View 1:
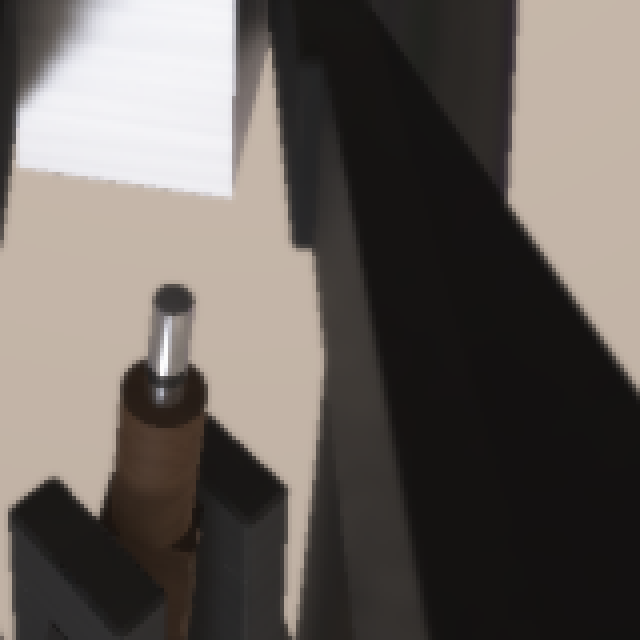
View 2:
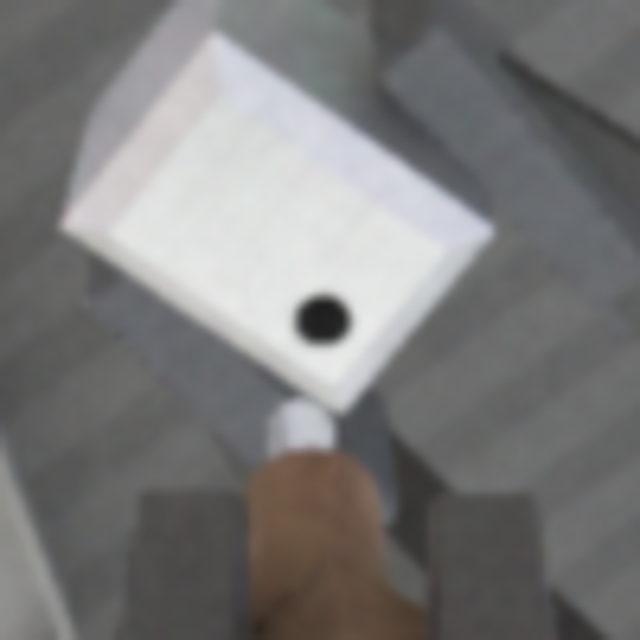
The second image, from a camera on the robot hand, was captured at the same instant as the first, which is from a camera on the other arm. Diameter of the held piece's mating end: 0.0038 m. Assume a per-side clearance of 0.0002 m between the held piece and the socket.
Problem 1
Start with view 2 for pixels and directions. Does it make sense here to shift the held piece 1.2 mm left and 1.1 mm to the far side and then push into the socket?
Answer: No. That move goes the wrong way. Swing the held piece's rear end 4 deg left and 2 deg to the far side, pivoting on its tip. Shift the held piece 1.2 mm right and 1.1 mm to the far side. Then guide it straight in.
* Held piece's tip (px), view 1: (174, 299)
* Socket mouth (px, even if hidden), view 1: (173, 159)
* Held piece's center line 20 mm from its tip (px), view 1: (156, 464)
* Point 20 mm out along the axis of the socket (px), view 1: (172, 336)
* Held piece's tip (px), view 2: (300, 427)
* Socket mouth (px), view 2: (322, 320)
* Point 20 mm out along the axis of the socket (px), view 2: (317, 465)
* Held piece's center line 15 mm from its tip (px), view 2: (313, 544)
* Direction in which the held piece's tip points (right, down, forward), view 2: [-0.12, -0.26, 0.96]
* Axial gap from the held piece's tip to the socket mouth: 17.2 mm
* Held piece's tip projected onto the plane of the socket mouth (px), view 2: (306, 306)
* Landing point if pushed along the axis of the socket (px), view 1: (174, 145)
